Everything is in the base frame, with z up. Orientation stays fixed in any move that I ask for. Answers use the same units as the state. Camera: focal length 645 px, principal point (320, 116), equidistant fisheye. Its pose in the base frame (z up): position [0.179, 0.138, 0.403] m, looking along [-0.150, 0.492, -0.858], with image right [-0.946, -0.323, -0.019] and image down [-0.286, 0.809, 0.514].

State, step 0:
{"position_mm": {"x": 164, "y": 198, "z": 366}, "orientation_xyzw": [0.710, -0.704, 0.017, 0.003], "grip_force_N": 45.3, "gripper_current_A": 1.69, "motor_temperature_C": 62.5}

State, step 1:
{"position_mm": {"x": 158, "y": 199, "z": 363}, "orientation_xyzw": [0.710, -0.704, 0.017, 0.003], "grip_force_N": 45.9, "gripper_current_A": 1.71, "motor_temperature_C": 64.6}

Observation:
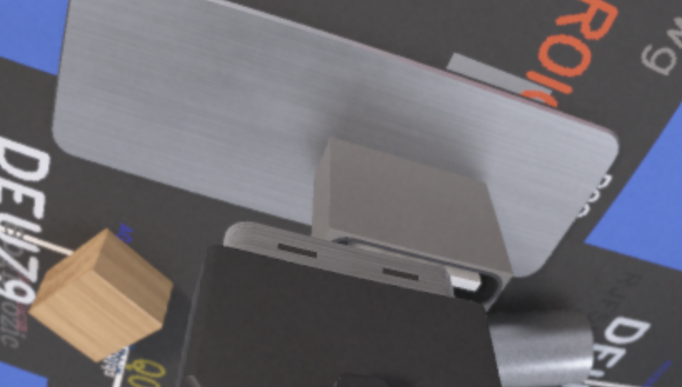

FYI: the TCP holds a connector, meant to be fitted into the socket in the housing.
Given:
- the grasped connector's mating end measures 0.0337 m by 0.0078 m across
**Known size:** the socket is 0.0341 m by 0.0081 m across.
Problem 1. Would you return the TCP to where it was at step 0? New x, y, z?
{"x": 164, "y": 198, "z": 366}
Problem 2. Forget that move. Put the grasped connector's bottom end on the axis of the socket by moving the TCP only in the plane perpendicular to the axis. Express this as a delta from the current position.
{"x": -20, "y": 14, "z": 0}
